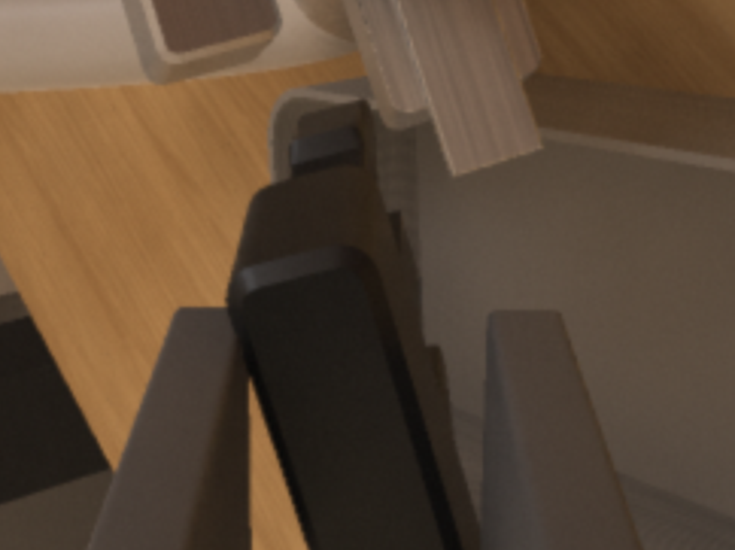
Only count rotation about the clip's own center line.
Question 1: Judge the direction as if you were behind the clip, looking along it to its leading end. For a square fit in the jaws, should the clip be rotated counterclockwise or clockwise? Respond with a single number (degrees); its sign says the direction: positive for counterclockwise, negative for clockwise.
-16
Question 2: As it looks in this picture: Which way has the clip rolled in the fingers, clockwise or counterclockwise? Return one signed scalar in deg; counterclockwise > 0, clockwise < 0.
16
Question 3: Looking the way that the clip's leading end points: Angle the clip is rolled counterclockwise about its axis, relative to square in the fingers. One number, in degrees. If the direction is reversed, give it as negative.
16
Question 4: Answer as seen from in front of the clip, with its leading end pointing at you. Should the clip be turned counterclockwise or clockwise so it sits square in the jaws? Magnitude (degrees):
16° counterclockwise
